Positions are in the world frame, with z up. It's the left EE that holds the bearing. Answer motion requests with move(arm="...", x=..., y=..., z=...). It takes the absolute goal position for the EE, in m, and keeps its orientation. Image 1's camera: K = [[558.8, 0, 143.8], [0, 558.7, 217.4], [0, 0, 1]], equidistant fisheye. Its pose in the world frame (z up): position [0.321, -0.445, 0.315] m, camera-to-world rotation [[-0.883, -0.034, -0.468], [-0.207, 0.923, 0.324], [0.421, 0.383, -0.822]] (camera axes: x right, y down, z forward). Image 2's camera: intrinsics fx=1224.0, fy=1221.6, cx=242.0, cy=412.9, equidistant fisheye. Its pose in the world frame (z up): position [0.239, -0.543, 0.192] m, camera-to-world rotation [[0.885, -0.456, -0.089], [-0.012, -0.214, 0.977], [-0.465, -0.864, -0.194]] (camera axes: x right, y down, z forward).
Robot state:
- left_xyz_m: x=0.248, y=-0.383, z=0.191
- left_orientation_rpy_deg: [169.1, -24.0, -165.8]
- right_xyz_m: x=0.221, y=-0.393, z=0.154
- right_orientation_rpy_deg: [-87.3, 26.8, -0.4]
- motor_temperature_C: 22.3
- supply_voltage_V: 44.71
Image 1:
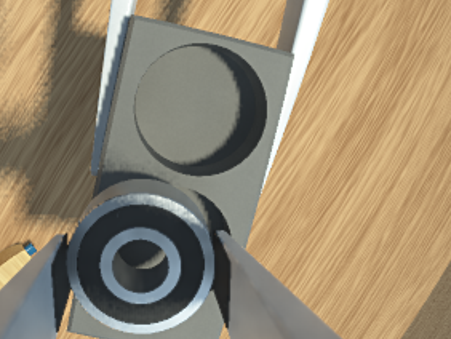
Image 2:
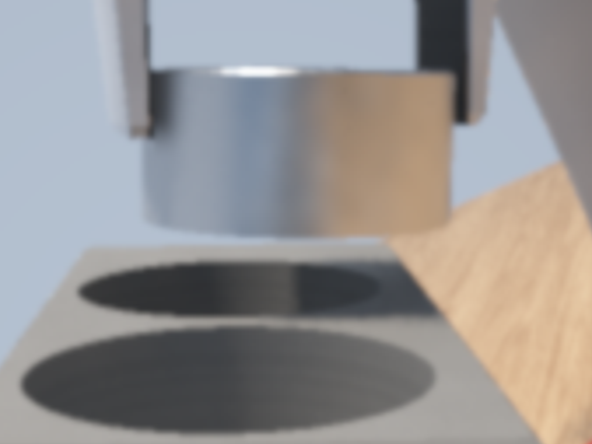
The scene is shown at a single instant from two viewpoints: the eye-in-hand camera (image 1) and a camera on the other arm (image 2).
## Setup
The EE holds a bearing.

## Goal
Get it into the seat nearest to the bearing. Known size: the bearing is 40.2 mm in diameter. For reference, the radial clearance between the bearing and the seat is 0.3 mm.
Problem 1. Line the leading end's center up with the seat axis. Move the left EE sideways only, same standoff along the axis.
move(arm="left", x=0.240, y=-0.381, z=0.195)
